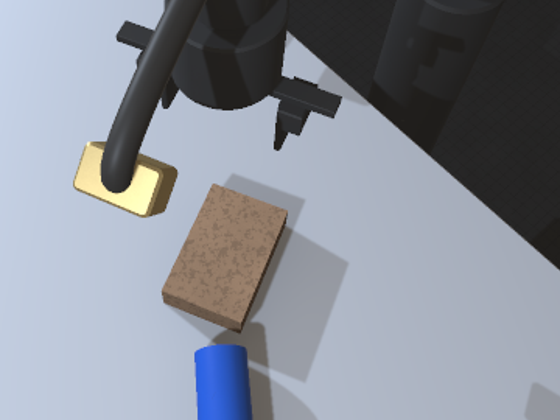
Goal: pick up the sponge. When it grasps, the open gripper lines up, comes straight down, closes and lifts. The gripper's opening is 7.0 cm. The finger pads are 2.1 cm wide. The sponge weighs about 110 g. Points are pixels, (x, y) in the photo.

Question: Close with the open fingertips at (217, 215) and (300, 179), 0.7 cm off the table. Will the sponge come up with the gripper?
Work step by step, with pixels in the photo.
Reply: Way in: a finger hits the sponge at (208, 194).
Answer: No
